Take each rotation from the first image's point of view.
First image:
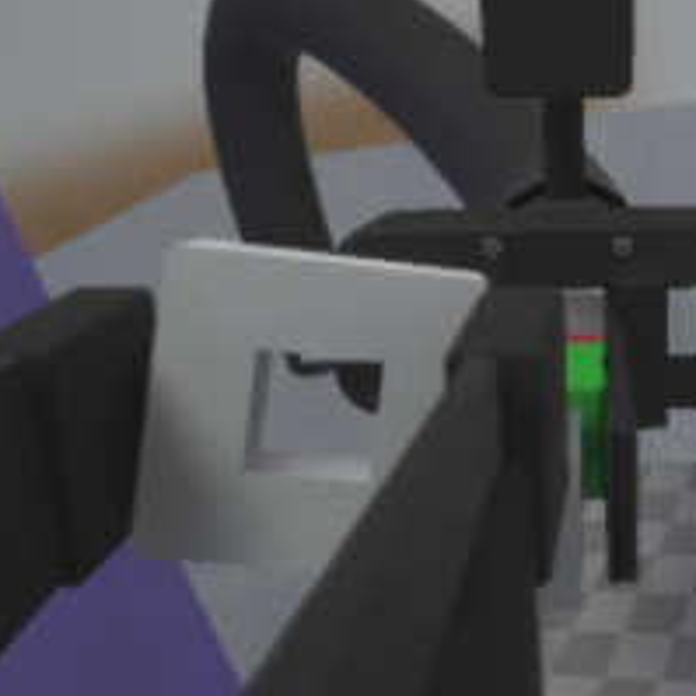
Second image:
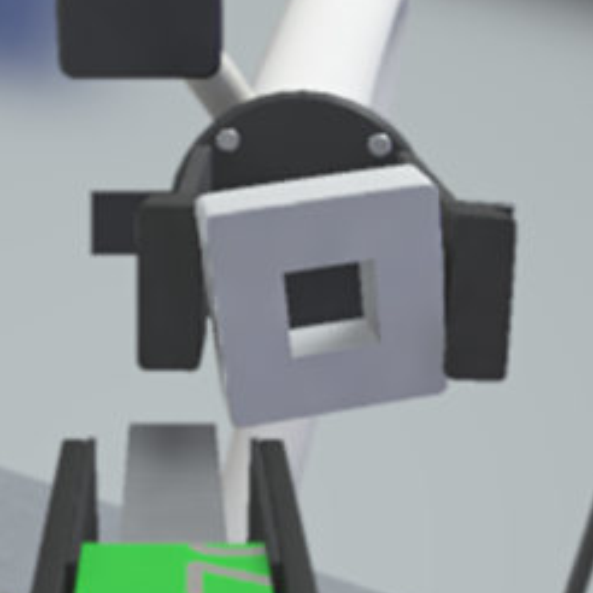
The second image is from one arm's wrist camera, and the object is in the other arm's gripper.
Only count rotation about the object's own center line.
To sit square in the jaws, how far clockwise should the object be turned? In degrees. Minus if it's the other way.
-7.8
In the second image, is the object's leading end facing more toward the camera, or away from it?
Toward
